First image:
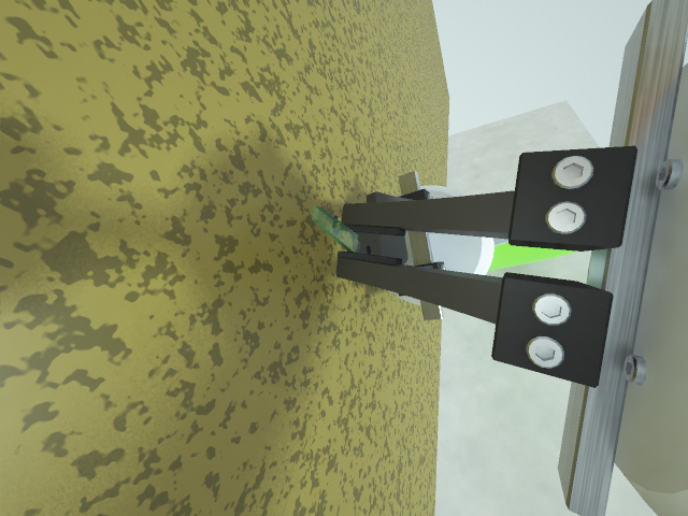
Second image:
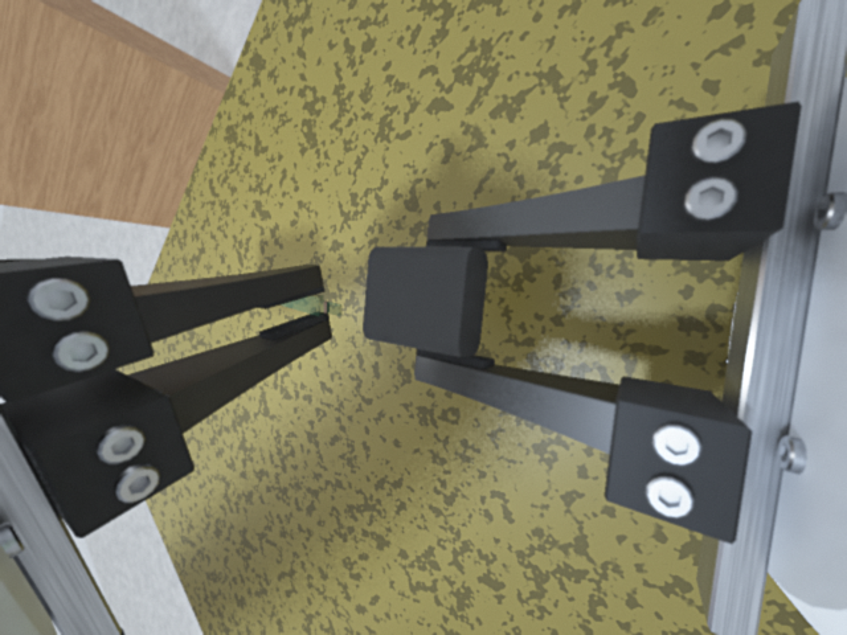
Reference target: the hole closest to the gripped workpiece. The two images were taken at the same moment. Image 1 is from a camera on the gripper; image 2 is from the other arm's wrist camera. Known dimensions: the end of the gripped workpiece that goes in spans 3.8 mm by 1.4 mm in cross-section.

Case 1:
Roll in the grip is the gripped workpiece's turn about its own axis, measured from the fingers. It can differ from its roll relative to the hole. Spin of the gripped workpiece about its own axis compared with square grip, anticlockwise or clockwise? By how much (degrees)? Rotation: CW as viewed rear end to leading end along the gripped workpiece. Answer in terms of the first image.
Unclear from this view: probably between 25 deg clockwise and 5 deg anticlockwise. A closer look or another angle would help.
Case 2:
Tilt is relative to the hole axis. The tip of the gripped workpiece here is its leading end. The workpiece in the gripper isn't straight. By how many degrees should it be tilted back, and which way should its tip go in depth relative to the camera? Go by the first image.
15°, tip toward the camera
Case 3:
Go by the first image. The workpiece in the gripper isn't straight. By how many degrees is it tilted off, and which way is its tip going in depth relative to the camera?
15°, tip away from the camera
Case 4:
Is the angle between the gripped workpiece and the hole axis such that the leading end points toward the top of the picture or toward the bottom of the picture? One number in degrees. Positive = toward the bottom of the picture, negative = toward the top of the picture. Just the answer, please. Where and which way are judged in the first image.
+10
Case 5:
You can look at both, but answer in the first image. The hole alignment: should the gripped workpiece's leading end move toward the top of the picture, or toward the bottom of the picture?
down
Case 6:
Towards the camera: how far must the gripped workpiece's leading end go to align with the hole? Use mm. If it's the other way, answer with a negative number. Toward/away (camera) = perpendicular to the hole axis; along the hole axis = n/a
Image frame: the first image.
-1.9
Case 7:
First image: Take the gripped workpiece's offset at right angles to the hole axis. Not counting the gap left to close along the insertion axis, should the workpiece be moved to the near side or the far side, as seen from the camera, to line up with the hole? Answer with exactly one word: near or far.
far
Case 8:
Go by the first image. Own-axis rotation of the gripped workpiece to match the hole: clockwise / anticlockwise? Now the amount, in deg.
Hard to tell from this view: somewhere between 9 deg anticlockwise and 39 deg anticlockwise. A closer look or another angle would help.
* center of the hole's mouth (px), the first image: [368, 251]
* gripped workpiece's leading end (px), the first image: [358, 247]
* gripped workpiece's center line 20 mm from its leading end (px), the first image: [341, 234]
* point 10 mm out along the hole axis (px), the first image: [356, 250]
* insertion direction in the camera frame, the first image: [0.49, 0.00, 0.87]
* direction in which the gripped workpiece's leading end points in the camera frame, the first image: [0.25, 0.15, 0.96]
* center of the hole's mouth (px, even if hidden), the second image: [375, 316]
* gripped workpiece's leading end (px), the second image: [340, 310]
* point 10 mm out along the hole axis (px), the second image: [350, 313]
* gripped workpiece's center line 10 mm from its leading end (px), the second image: [311, 303]
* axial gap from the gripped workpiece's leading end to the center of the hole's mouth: 12.0 mm
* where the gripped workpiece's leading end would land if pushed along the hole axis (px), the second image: [370, 314]
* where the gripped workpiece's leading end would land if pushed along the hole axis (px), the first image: [373, 248]
